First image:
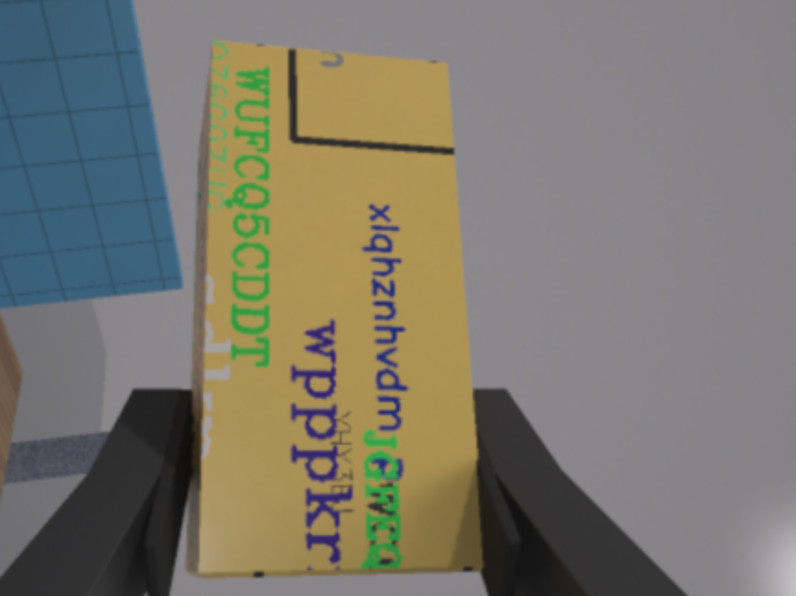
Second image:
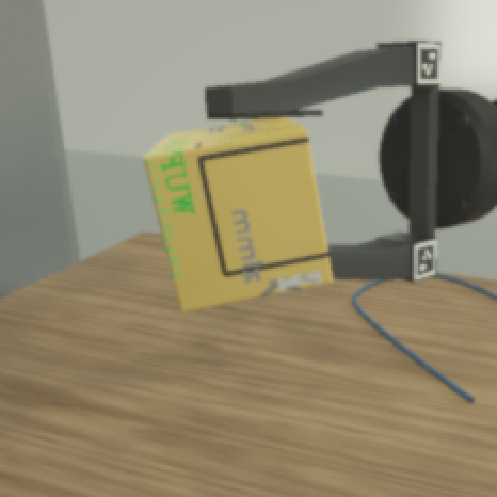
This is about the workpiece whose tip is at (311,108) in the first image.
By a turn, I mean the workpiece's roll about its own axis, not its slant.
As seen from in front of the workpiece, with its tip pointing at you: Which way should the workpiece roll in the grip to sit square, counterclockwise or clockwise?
Clockwise
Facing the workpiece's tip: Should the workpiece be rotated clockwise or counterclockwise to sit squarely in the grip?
Clockwise
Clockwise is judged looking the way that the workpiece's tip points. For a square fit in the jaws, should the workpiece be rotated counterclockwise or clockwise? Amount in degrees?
9° counterclockwise
